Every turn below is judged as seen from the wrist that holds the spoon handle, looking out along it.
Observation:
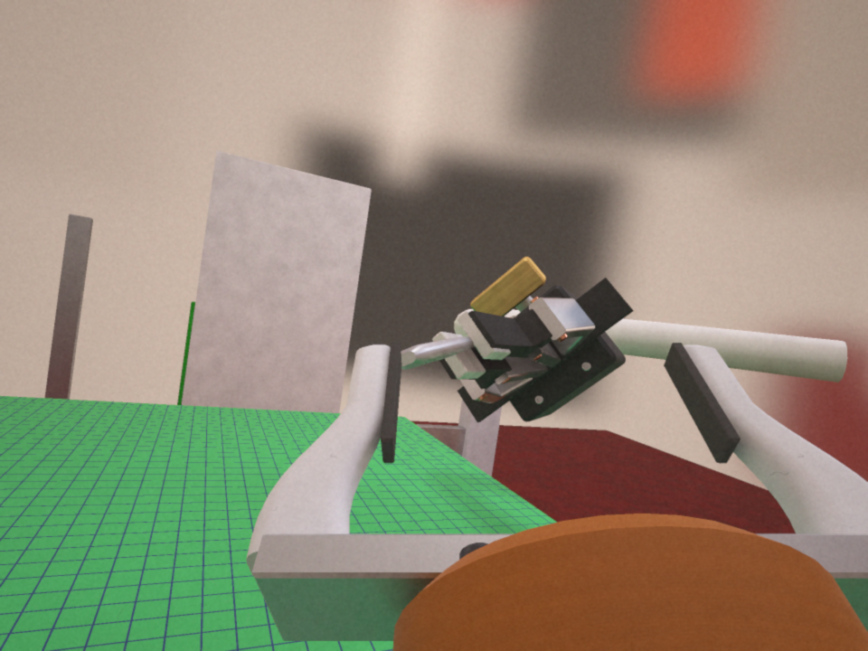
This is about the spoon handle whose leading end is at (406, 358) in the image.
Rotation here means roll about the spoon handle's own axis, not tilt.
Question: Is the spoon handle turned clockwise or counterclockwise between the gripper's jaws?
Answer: Counterclockwise
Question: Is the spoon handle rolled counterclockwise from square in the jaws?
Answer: Yes
